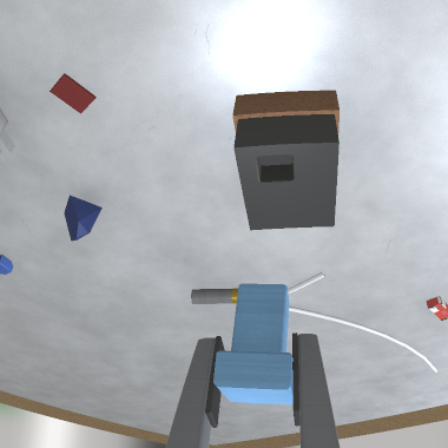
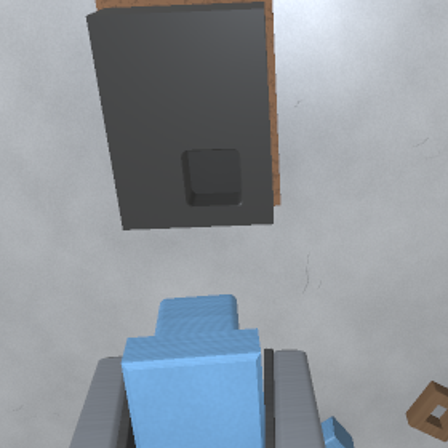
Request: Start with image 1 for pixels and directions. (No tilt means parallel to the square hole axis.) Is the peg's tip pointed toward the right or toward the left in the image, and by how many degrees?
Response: Toward the right, 4°

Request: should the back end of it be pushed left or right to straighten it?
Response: right

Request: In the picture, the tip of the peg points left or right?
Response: right

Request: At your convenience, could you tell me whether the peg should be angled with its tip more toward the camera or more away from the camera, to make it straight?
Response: Away

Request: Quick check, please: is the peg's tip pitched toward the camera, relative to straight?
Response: Yes

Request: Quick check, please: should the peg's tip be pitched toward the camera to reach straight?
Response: No

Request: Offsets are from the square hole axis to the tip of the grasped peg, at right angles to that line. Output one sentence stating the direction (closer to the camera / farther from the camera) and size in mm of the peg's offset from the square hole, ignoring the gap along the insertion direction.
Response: The peg is 10.2 mm closer to the camera.

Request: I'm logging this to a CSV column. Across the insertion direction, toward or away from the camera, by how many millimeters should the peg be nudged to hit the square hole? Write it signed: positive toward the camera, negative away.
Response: -10.2

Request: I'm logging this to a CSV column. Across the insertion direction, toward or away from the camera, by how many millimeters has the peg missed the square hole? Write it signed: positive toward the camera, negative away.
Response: 10.2

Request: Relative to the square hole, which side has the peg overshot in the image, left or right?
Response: Left

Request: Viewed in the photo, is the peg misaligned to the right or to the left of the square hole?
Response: Left
